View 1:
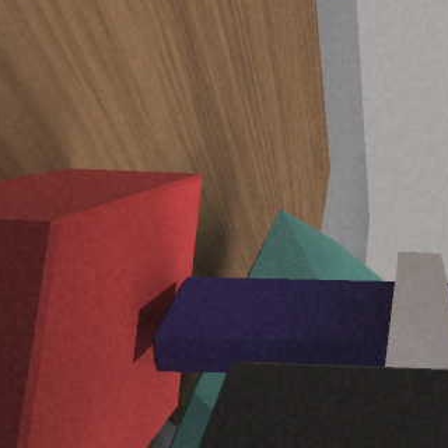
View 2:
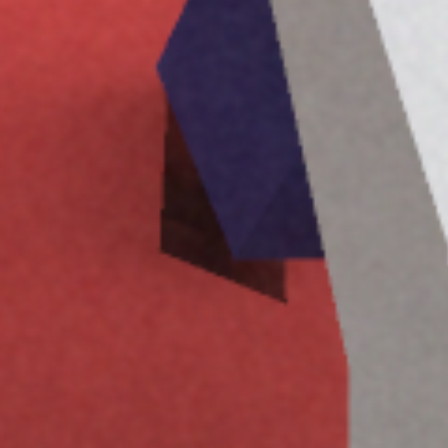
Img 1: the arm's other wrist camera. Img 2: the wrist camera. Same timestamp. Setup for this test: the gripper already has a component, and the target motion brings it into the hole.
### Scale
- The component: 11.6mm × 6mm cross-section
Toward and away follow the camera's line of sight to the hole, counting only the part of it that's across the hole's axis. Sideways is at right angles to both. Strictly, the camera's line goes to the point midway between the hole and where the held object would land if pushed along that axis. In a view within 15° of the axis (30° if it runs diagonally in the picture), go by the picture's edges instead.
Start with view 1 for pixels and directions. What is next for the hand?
Roll the component 24° clockwise, as seen from its back end. Then guide it straight in.
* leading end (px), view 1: (168, 321)
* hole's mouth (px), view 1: (156, 318)
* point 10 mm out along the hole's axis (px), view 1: (224, 321)
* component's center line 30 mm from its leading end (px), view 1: (369, 325)
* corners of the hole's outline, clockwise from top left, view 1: (139, 309), (176, 280), (171, 326), (132, 364)
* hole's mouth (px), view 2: (223, 177)
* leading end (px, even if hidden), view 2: (237, 163)
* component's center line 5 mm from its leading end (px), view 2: (262, 121)
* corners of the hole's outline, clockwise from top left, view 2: (168, 67), (282, 110), (286, 304), (159, 251)
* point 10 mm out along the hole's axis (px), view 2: (274, 93)
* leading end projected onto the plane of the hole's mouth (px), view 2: (229, 177)
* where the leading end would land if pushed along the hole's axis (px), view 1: (156, 320)
